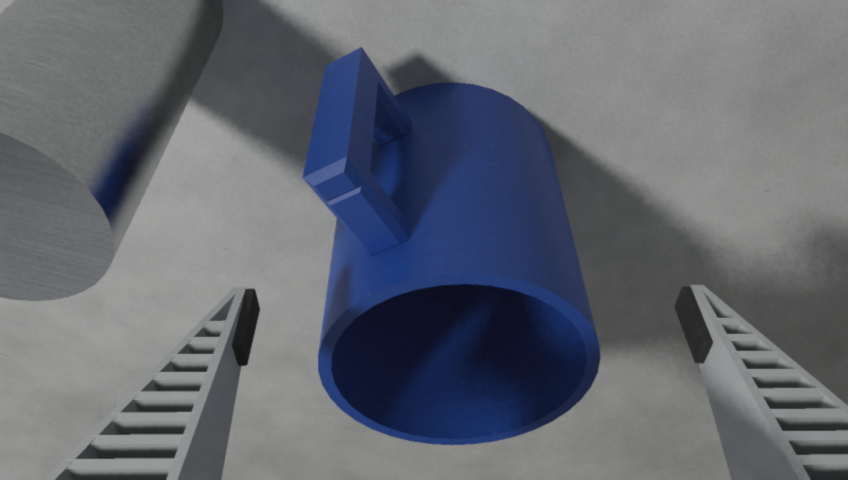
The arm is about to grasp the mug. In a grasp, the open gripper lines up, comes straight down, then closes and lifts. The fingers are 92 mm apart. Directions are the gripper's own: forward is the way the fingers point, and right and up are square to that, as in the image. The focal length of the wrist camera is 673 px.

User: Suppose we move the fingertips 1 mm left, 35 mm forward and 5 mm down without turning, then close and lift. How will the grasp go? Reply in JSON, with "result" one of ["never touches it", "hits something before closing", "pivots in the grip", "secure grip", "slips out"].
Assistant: {"result": "secure grip"}

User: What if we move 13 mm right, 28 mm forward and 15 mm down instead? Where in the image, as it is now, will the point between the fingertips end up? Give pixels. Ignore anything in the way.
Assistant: (508, 257)

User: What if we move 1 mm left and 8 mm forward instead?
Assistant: (460, 270)

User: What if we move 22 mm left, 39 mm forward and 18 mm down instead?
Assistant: (378, 237)
